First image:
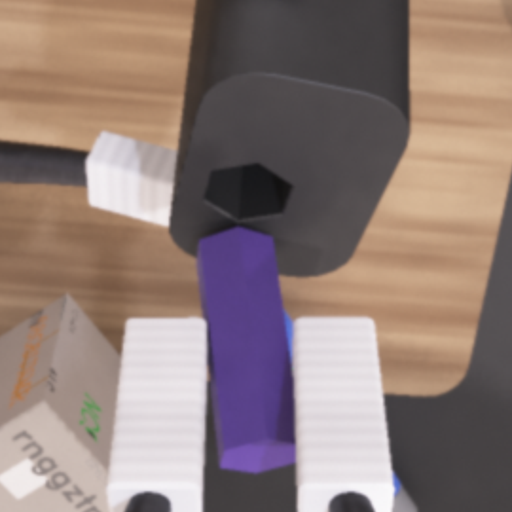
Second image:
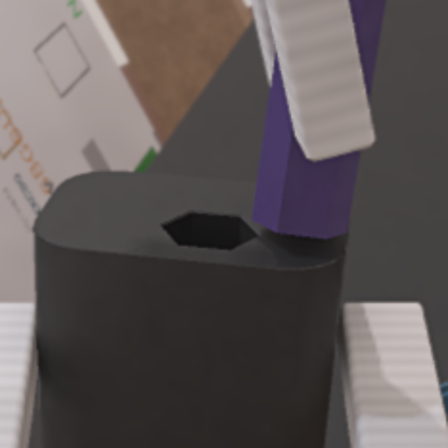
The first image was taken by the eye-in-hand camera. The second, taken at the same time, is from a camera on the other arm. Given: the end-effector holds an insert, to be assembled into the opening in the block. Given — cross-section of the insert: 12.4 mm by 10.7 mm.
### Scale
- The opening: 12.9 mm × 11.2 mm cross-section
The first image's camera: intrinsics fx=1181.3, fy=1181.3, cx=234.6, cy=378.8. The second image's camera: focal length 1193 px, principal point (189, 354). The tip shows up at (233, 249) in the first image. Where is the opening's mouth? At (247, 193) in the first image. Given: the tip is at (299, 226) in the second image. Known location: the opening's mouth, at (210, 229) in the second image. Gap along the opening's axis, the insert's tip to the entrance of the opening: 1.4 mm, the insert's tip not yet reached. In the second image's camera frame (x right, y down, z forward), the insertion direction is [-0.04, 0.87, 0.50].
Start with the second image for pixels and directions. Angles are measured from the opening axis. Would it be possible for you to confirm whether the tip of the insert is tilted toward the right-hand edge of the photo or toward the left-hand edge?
It is tilted toward the left-hand edge.

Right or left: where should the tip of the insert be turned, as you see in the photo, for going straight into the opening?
right
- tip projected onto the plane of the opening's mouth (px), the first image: (234, 242)

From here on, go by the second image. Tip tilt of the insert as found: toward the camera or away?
As found, the tip is tilted 11° toward the camera.

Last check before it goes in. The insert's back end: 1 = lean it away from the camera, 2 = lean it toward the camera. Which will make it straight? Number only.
2
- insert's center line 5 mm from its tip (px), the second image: (305, 188)
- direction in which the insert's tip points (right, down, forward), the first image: [-0.11, -0.90, 0.42]
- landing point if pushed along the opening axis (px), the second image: (298, 236)

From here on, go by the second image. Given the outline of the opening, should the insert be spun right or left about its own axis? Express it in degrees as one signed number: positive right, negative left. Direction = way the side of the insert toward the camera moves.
-6
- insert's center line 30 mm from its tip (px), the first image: (259, 438)
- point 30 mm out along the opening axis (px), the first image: (232, 379)

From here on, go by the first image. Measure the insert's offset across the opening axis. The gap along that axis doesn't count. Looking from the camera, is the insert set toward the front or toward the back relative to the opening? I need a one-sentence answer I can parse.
It is set toward the back.

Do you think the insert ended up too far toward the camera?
No

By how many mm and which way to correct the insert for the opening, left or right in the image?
1 mm right
